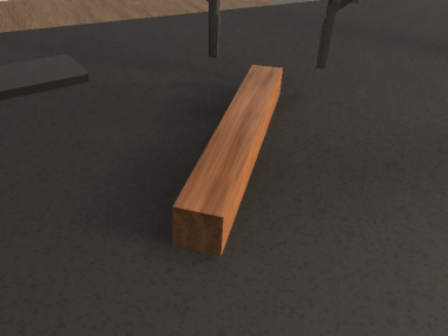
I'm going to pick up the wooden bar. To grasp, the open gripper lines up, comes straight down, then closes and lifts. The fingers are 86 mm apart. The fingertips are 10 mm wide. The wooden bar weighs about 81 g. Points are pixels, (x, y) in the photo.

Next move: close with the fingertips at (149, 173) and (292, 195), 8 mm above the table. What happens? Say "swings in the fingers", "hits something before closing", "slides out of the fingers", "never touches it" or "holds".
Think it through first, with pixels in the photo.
Way in: clear.
The fingers overlap it by 16 mm from their tips.
Width at the pads: 26 mm
Once gripped, the pads press on it head-on.
Weight: about 81 g
Center of mass: (240, 135), 56 mm horizontally from the middle of where it's gripped
The pads can hold that.
Answer: holds
